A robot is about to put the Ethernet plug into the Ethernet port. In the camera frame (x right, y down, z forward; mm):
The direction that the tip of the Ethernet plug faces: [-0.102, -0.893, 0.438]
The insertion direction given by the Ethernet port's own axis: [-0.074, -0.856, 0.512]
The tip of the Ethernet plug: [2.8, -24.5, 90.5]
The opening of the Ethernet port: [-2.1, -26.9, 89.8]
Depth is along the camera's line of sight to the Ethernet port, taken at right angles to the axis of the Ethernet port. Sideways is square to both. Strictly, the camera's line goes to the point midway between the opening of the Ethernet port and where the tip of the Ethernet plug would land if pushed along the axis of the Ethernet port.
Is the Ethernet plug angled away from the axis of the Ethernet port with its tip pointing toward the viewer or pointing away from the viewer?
toward
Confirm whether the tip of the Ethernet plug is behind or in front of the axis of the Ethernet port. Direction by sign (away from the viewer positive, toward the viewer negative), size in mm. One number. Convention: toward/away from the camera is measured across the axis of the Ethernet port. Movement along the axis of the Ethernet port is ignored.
+2
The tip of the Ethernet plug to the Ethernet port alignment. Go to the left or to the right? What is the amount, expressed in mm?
left, 5 mm
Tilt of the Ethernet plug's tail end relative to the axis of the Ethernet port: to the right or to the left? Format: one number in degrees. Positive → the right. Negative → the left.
+1
